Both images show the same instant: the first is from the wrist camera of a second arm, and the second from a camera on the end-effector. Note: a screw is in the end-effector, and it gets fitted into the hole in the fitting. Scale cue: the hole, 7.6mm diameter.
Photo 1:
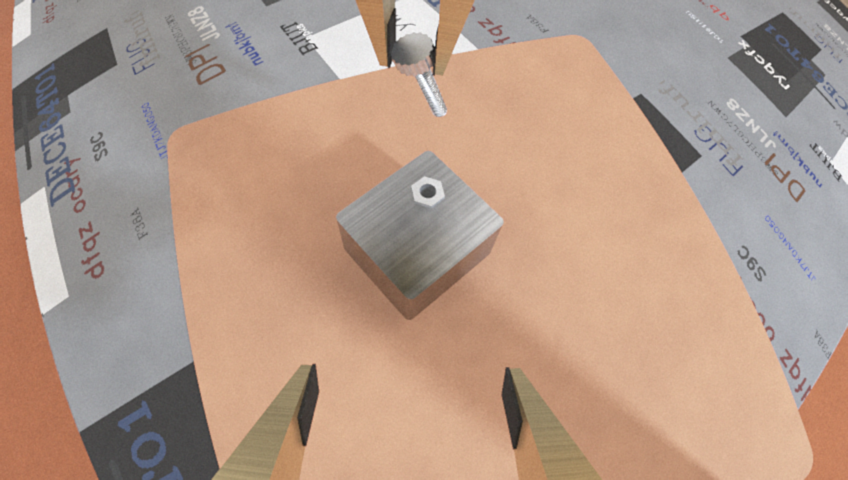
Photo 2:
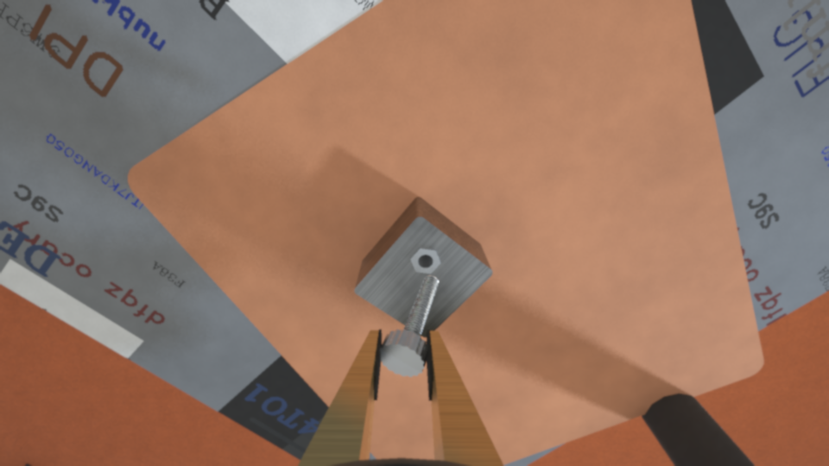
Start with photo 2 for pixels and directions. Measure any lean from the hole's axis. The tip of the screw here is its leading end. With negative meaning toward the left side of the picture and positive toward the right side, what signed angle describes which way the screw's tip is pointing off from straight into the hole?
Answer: +17.8°
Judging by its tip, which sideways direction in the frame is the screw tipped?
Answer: Right
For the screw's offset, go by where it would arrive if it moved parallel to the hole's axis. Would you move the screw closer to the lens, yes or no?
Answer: No
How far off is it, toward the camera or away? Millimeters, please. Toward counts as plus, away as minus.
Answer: +12.5 mm
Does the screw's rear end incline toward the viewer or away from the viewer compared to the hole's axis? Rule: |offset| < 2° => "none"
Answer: Away
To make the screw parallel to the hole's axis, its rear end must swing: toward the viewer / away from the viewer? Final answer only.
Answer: Toward
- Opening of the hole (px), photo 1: (427, 190)
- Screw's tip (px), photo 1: (439, 111)
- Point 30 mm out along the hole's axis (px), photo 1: (432, 151)
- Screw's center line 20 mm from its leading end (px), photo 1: (426, 80)
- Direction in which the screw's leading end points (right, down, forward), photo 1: [0.27, 0.31, 0.91]
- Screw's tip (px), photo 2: (431, 281)
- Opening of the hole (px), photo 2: (425, 261)
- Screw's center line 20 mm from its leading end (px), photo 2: (417, 318)
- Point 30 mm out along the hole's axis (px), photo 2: (428, 294)
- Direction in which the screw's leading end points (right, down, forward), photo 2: [0.28, -0.52, 0.81]
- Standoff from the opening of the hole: 39.6 mm
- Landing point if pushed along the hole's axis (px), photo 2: (426, 238)
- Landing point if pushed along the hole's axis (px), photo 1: (433, 167)
